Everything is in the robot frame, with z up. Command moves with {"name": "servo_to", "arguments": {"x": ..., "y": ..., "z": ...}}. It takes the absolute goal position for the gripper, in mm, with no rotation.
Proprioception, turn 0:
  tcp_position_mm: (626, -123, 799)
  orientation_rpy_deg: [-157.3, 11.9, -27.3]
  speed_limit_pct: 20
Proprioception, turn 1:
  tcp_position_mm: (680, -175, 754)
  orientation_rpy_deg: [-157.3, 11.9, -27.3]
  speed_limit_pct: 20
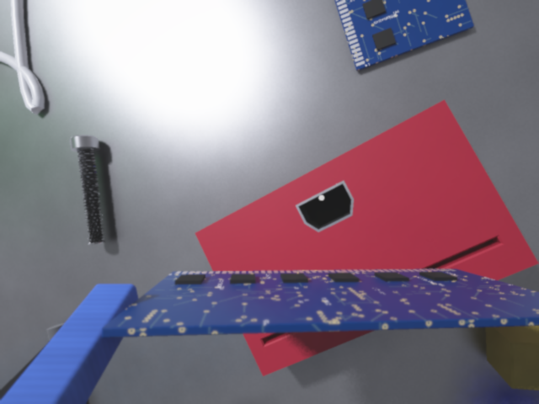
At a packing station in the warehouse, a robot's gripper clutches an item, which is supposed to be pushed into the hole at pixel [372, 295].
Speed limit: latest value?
20%

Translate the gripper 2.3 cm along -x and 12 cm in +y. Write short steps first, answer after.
Now at (680, -175, 754)
Move by (-23, 120, 0)
x: 680 - 23 = 657
y: -175 + 120 = -55
z: 754 + 0 = 754
So: {"name": "servo_to", "arguments": {"x": 657, "y": -55, "z": 754}}
